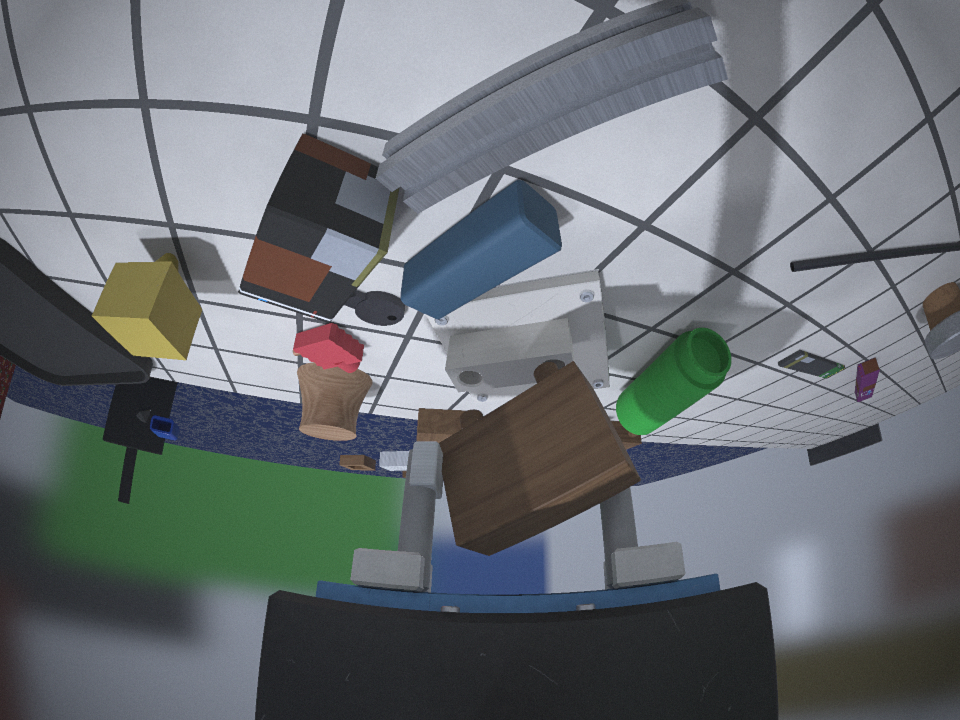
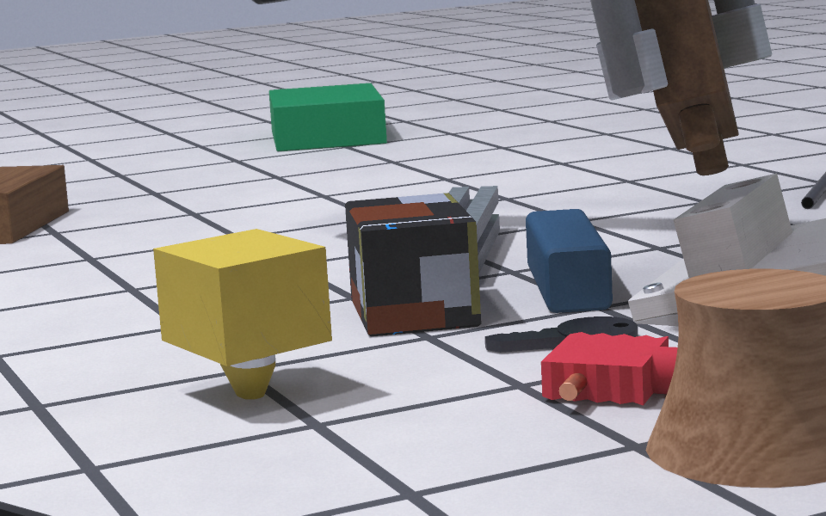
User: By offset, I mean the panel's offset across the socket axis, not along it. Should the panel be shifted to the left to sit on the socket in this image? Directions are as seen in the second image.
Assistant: No
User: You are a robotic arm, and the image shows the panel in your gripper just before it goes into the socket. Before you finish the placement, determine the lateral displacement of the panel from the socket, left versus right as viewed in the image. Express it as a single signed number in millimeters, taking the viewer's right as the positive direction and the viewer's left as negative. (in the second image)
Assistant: -2 mm
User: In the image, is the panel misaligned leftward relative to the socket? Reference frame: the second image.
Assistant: Yes
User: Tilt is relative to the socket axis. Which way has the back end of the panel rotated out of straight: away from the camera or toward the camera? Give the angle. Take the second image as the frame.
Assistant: Away from the camera, 18°
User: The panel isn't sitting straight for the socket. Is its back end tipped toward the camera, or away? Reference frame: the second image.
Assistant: Away
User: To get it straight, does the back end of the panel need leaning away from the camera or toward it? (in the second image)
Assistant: Toward the camera
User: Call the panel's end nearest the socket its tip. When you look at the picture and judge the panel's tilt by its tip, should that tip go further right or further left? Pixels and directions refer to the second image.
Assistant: The tip should go further right.
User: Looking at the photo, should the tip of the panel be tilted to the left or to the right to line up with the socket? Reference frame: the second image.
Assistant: To the right.
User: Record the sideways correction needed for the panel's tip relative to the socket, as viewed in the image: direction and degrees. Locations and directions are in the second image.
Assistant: Right, 2°
